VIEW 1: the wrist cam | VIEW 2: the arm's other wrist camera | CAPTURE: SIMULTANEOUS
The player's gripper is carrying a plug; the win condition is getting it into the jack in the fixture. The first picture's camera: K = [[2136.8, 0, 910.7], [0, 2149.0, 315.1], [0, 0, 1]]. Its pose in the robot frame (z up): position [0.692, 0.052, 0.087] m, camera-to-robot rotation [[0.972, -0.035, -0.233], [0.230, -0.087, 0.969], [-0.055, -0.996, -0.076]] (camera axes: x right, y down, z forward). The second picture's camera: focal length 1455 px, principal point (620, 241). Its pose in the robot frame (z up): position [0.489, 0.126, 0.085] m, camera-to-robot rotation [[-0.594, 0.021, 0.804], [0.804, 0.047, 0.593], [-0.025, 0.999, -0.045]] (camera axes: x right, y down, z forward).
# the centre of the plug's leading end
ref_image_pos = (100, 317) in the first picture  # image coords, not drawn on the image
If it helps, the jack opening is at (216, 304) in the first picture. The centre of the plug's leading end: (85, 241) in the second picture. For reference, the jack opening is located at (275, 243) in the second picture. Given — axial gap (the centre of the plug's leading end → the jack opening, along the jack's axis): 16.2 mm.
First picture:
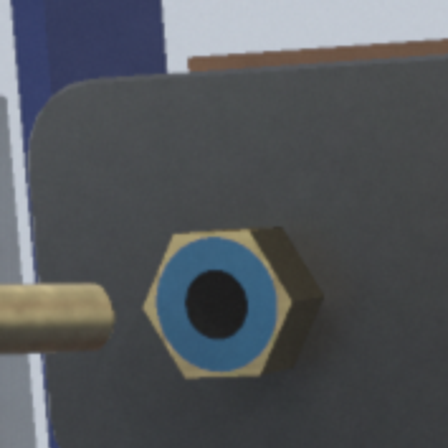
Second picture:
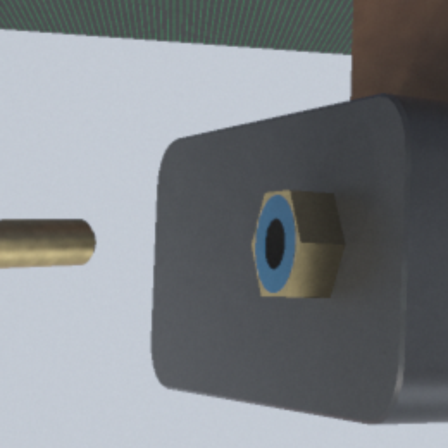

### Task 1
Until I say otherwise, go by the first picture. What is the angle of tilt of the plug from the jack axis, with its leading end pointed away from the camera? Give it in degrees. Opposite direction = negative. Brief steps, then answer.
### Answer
If it were straight, the plug would be seen about 34° from end-on
It's seen about 54° from end-on
Its tail end leans 54 - 34 = 20° away from the camera, so its leading end points towards the camera
Answer: -20

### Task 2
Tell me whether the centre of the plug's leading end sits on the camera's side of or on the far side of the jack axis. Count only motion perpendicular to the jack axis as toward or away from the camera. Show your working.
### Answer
The first picture: leading end at (100, 317), jack at (216, 304)
The second picture: leading end at (85, 241), jack at (275, 243)
Let g be the gap along the axis, d the offset away from the first picture's camera, and s the offset downward in the first picture
s ≈ -0.3 mm
In the first picture it looks 6.6 mm out along the axis: 0.52 g + 0.85 d = 6.6
In the second picture it looks 15.8 mm out along the axis: 0.92 g - 0.39 d + 0.05 s = 15.8
Solving: g = 16.3 mm, d = -2.2 mm
Answer: camera's side

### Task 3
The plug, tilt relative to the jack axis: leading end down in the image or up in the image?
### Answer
down
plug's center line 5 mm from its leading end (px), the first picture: (23, 319)
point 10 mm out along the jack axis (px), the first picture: (128, 318)
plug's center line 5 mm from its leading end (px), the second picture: (33, 243)
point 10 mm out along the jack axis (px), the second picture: (166, 238)
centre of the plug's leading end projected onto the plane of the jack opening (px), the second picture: (265, 250)
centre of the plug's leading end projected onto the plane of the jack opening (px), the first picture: (246, 295)
